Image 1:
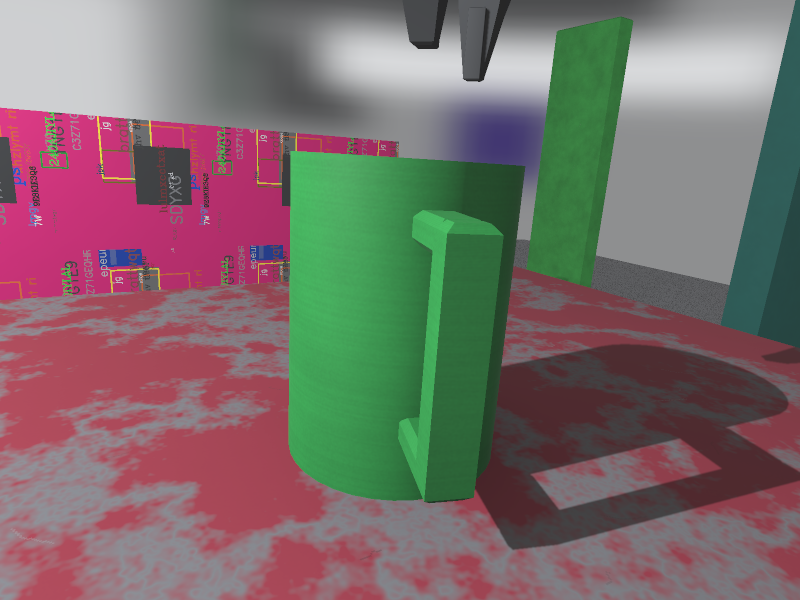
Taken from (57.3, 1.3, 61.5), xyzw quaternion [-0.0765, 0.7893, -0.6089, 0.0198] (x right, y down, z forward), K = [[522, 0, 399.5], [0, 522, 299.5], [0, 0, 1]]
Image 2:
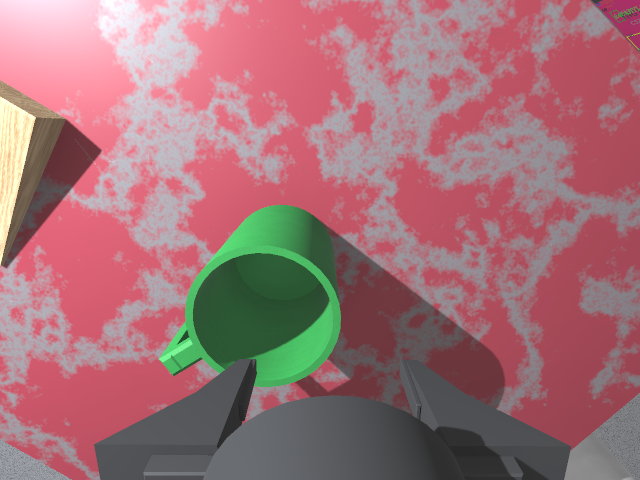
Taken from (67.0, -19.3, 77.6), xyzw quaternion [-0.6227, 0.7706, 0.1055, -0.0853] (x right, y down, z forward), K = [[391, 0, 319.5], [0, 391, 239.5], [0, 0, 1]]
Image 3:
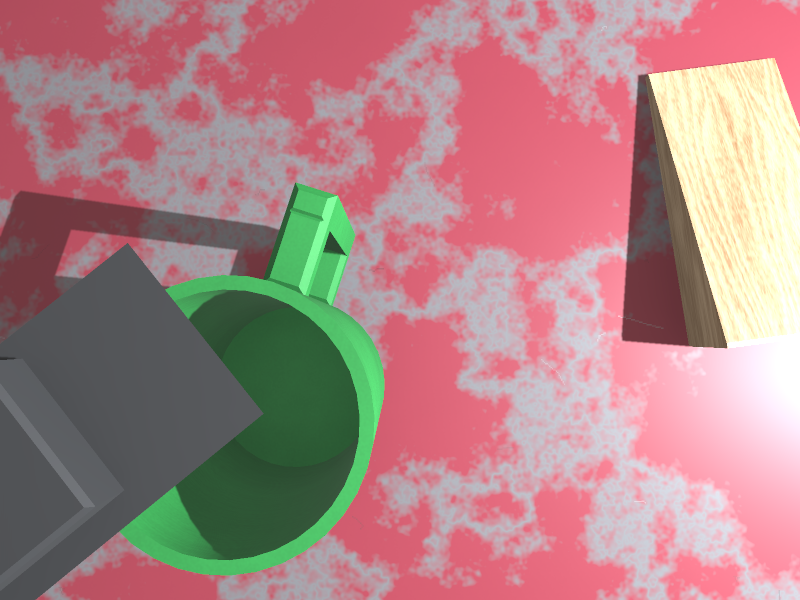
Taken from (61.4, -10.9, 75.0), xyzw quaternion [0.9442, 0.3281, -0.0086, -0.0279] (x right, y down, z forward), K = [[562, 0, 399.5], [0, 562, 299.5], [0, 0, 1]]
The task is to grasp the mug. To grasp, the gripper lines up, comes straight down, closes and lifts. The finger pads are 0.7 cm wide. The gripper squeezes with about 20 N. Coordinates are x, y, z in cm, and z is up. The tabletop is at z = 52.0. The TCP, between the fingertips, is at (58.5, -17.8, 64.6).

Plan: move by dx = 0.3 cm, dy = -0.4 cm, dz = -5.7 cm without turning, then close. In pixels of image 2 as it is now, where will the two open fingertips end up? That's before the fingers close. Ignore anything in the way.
(280, 296) and (385, 296)

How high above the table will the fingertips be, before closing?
6.9 cm

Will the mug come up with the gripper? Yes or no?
Yes
